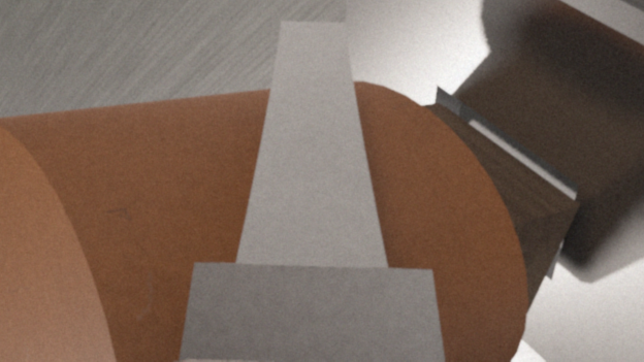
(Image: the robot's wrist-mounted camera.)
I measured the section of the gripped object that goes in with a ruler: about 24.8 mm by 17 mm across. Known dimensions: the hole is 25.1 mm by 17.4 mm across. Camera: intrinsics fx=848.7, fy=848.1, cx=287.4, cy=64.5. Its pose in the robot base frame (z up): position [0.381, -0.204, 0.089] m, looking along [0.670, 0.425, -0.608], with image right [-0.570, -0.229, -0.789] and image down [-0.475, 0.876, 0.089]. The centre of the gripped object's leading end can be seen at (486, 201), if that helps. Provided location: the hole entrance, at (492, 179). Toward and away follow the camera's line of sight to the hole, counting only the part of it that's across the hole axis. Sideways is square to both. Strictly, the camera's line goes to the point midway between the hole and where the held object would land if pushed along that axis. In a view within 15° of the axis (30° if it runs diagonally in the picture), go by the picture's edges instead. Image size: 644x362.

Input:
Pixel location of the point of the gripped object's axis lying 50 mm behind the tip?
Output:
(167, 286)
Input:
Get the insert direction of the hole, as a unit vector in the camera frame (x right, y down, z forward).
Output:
[0.82, -0.32, 0.47]
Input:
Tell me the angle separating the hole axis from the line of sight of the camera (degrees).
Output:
53 degrees
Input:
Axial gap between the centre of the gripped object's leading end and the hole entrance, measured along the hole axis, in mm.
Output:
3 mm
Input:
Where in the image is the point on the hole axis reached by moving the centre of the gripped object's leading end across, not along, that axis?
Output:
(479, 186)
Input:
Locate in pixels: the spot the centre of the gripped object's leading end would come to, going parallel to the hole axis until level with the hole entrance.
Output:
(500, 194)
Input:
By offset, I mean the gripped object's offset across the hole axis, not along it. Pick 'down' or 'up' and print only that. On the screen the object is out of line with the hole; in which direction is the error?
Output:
down
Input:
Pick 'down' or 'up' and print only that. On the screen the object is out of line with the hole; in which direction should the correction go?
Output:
up
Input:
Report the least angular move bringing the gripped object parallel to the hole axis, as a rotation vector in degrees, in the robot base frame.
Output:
[-17, 0, 0]
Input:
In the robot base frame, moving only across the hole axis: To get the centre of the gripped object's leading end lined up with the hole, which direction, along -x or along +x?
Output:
+x
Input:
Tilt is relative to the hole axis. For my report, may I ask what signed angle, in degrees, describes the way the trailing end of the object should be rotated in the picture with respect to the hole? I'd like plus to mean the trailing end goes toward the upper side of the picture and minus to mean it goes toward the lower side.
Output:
-9°
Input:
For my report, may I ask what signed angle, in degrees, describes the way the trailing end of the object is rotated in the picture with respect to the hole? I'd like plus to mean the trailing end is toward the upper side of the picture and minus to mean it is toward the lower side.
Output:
+9°
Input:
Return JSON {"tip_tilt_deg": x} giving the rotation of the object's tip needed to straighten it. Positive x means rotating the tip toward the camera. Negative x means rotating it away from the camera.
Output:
{"tip_tilt_deg": 14}
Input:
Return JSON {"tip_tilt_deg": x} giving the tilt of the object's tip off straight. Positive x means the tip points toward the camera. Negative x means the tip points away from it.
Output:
{"tip_tilt_deg": -14}
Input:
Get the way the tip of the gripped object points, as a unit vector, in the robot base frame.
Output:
[0.00, 0.03, -1.00]
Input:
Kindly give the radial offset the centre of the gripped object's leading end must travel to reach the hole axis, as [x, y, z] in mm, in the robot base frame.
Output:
[1.7, -1.4, 0.4]
